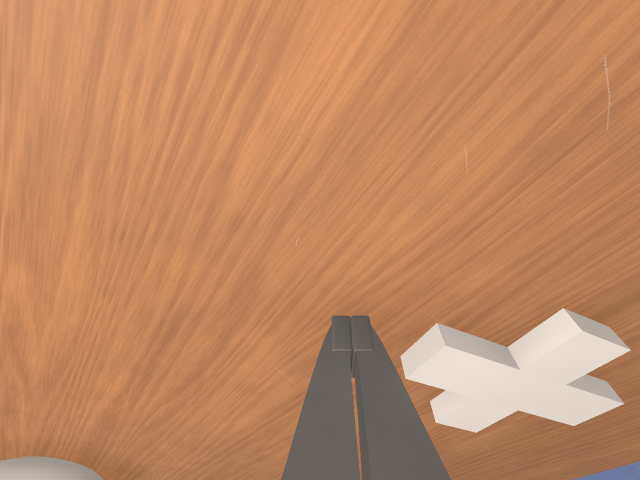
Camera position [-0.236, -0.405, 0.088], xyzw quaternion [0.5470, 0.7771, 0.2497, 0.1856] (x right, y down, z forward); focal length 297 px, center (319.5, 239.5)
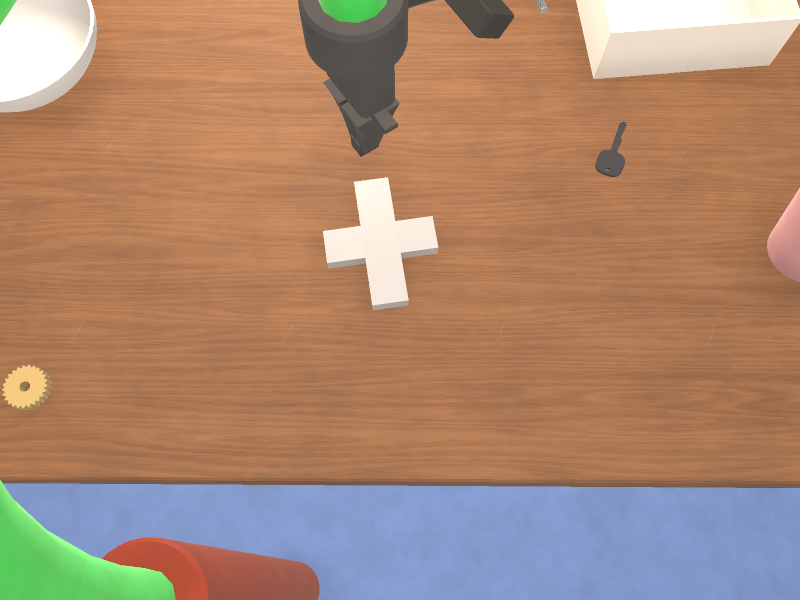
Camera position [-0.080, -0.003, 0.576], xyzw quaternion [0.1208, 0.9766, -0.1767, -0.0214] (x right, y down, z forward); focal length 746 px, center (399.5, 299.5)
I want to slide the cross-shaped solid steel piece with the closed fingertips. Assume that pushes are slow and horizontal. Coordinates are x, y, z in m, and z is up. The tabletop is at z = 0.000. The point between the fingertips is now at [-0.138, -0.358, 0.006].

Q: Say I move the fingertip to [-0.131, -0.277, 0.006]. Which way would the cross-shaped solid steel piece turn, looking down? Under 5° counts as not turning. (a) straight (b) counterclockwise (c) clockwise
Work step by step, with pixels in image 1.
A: The push goes from [349, 329] to [494, 373].
In image 1, it goes mostly right.
The center of mass is at [513, 380].
The push's line passes through the center of mass.
Pushing right, through the center of mass, slides it with almost no turn.
Answer: a
